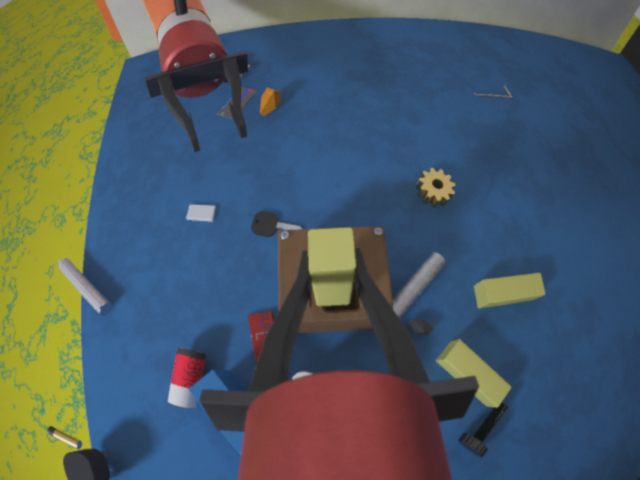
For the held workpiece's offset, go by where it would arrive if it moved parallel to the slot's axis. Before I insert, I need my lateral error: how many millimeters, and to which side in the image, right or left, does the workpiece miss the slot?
7.1 mm, left

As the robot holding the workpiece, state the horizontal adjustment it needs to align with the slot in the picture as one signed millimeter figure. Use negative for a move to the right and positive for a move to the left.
-7.1 mm

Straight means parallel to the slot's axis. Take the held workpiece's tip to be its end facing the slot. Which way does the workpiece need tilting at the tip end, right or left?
Left

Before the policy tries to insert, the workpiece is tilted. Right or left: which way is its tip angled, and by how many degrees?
Right, 3 degrees

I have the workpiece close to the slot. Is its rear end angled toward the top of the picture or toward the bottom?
Top
